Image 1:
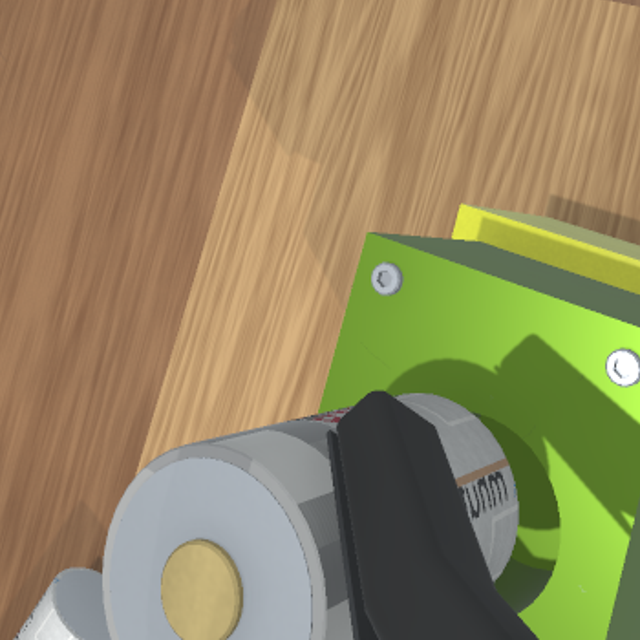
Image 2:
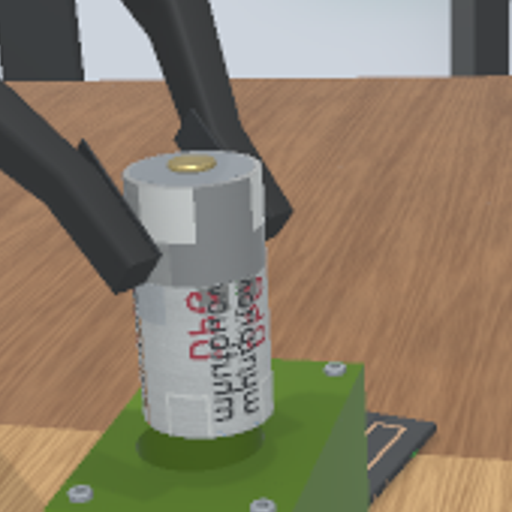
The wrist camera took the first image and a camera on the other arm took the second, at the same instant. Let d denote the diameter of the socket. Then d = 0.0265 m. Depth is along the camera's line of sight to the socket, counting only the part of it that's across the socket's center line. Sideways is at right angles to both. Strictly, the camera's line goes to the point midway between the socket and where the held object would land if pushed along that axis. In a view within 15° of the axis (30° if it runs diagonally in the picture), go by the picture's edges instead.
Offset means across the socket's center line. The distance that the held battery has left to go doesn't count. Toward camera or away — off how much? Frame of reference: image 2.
3 mm toward the camera.
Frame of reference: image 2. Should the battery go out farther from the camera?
Yes
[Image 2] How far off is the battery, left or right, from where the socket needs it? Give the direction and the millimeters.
2 mm right
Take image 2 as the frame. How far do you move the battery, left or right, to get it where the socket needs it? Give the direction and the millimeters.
2 mm left
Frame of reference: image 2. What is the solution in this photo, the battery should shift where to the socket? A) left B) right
A
